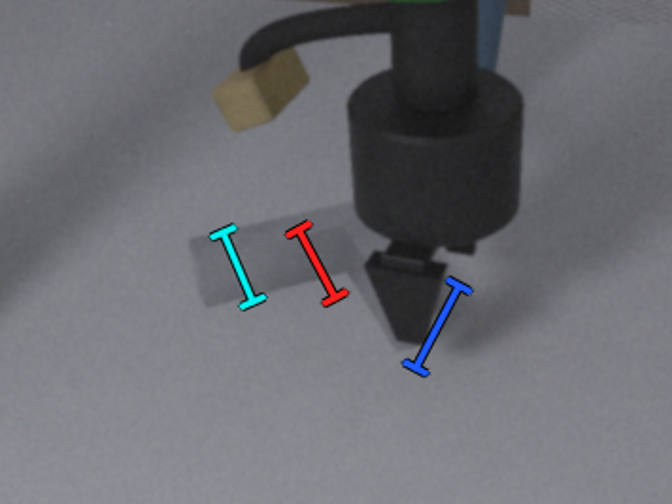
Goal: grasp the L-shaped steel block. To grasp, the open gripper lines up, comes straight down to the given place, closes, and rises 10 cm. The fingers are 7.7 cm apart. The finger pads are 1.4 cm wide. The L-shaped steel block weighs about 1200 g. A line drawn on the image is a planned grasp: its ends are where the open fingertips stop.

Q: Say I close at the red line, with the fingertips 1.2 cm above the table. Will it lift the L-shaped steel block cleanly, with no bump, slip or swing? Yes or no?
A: Yes
